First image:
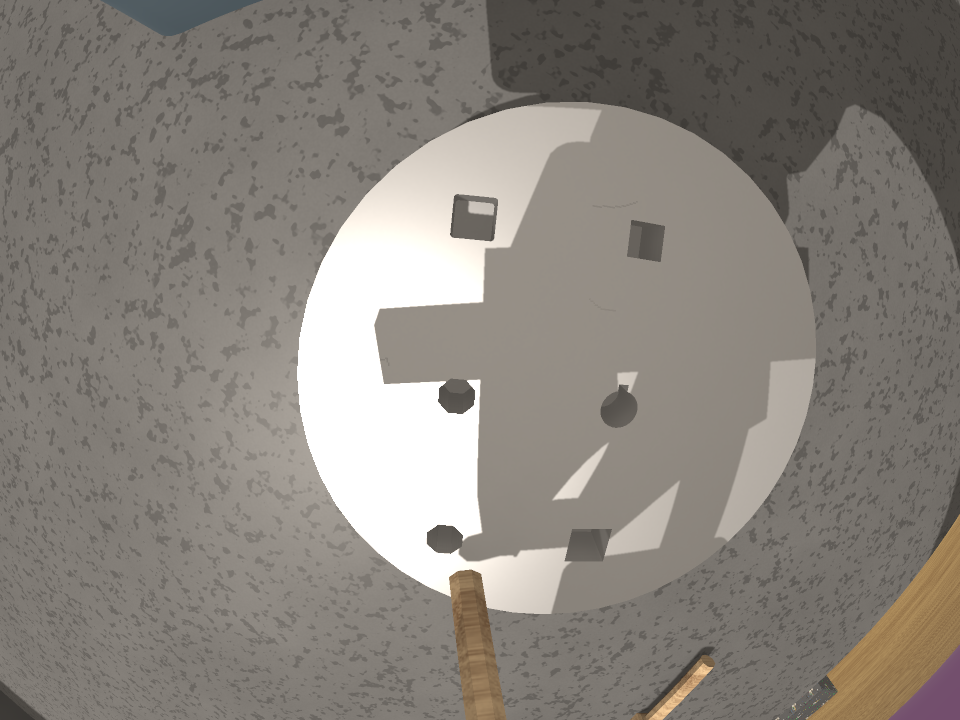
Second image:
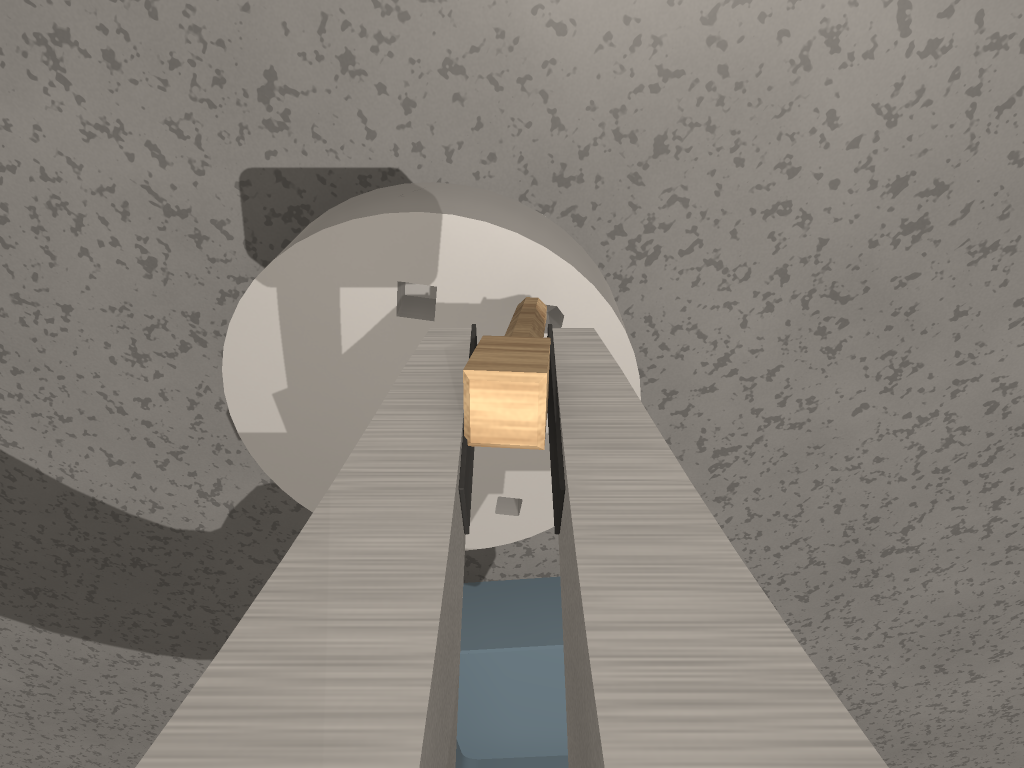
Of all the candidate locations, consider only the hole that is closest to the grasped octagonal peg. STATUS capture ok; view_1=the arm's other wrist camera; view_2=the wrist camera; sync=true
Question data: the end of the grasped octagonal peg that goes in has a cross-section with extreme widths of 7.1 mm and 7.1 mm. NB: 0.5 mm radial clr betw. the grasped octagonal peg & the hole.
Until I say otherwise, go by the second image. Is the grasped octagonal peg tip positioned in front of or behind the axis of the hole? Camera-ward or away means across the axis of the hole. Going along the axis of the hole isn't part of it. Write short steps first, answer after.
The second image: tip at [531, 311], hole at [547, 319]
The first image: tip at [465, 579], hole at [444, 539]
Let g be the gap along the axis, d the offset away from the second image's camera, and s the offset to the right in the second image
s ≈ -3.7 mm
In the second image it looks -2.2 mm out along the axis: 0.46 g + 0.89 d + 0.03 s = -2.2
In the first image it looks 8.7 mm out along the axis: 0.6 g - 0.78 d + 0.2 s = 8.7
Solving: g = 7.6 mm, d = -6.3 mm
Answer: In front

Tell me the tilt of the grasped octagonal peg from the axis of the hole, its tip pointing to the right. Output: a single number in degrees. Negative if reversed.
+3

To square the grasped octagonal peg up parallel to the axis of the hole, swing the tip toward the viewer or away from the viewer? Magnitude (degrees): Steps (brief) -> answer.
If it were straight, the grasped octagonal peg would be seen about 27° from end-on
It's seen about 12° from end-on
Its back end leans 27 - 12 = 15° toward the viewer, so its tip points away from the viewer
Answer: Toward, 15 deg

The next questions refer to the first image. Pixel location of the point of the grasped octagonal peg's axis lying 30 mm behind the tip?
[483, 703]

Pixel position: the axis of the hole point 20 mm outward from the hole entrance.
[440, 598]

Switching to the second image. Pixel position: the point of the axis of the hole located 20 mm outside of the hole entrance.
[552, 359]

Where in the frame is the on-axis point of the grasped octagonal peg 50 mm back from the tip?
[513, 378]

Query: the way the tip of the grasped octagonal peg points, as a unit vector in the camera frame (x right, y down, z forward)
[0.09, -0.33, 0.94]

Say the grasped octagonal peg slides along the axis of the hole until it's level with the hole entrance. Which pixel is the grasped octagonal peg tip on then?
[531, 298]

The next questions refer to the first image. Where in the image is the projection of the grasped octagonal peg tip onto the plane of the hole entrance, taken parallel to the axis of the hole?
[465, 558]

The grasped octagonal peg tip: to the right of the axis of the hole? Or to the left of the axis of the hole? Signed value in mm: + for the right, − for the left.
+4.9

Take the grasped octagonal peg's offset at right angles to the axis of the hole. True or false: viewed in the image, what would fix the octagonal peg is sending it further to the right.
False
